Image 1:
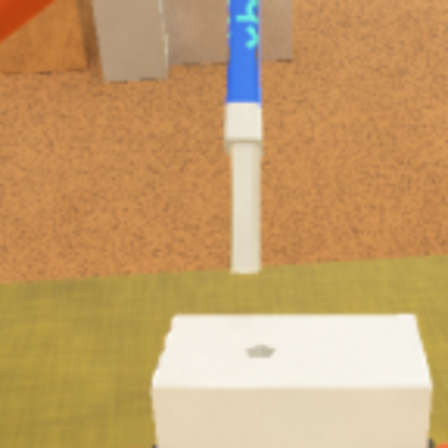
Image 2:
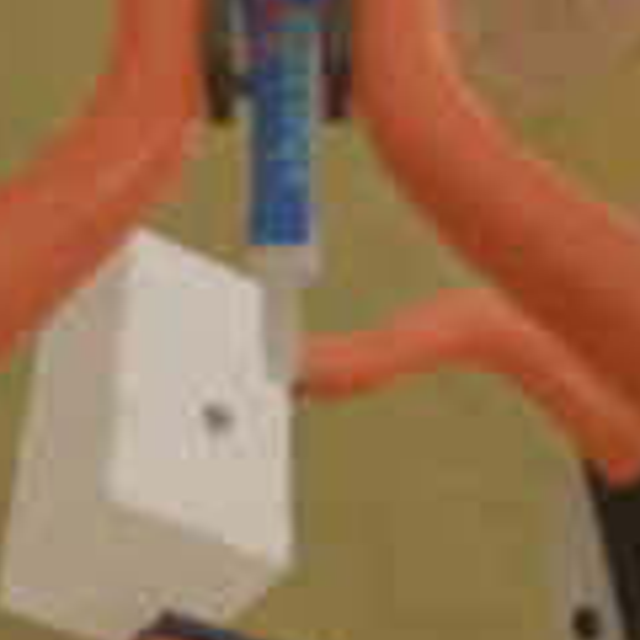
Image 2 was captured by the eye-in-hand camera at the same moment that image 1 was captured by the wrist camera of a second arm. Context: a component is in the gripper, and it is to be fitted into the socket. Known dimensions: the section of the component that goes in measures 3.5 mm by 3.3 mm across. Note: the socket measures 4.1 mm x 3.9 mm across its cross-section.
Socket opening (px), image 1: [260, 351]
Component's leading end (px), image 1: [244, 270]
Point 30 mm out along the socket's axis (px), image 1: [249, 90]
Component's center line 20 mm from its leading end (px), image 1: [244, 99]
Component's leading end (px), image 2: [282, 373]
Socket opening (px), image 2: [218, 420]
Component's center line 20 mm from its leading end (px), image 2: [280, 216]
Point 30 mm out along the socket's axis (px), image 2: [406, 234]
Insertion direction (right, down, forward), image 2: [-0.56, 0.69, 0.47]
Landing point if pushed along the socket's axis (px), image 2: [220, 434]
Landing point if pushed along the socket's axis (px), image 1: [248, 352]

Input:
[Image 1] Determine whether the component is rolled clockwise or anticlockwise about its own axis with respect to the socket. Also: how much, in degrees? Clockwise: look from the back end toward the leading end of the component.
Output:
Unclear from this view: somewhere between 6 deg clockwise and 33 deg anticlockwise. I'd look again from closer, or from another side.

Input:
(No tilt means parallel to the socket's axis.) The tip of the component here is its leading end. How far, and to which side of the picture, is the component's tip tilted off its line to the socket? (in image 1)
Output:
3° to the left

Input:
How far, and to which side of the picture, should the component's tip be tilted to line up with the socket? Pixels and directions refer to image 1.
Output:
3° to the right

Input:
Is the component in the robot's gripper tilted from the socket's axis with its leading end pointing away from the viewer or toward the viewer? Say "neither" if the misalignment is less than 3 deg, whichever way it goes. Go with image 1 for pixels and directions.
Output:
Toward

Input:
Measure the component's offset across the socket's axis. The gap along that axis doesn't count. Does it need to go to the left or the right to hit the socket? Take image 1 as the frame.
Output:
right
